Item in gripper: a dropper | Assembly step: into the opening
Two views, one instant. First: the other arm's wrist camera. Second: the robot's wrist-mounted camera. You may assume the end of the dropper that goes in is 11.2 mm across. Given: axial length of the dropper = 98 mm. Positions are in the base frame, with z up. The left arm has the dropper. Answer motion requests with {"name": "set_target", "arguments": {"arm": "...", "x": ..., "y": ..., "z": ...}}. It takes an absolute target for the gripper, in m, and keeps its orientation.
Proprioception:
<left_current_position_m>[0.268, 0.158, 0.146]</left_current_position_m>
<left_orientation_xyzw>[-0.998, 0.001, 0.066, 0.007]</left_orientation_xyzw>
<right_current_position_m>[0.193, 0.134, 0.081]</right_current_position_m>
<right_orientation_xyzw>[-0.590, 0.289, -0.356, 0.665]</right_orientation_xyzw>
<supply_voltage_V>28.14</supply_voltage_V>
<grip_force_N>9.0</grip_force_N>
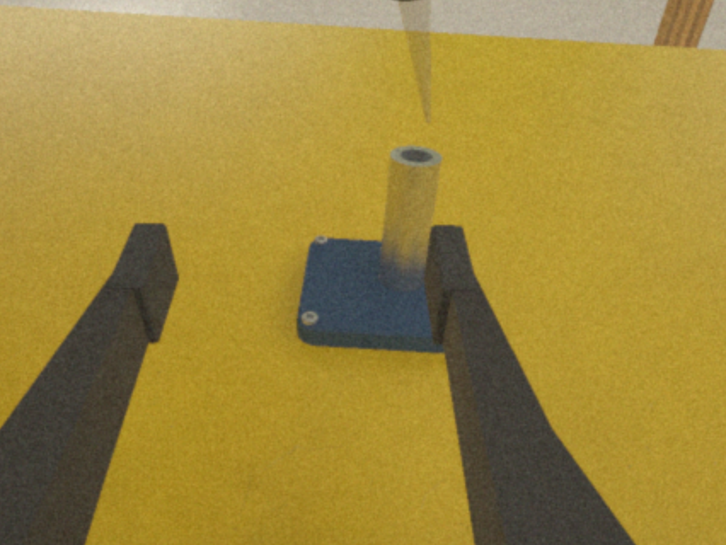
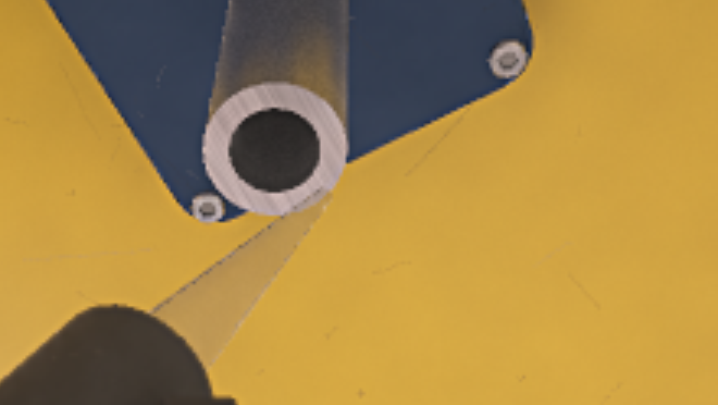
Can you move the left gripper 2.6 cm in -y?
{"name": "set_target", "arguments": {"arm": "left", "x": 0.268, "y": 0.132, "z": 0.146}}

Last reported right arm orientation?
[-0.590, 0.289, -0.356, 0.665]

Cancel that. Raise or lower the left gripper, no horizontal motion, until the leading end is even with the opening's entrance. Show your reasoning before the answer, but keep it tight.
Now at [0.268, 0.158, 0.146]
Move by [0.000, 0.000, -0.012]
x: 0.268 + 0.000 = 0.268
y: 0.158 + 0.000 = 0.158
z: 0.146 - 0.012 = 0.134
So: {"name": "set_target", "arguments": {"arm": "left", "x": 0.268, "y": 0.158, "z": 0.134}}
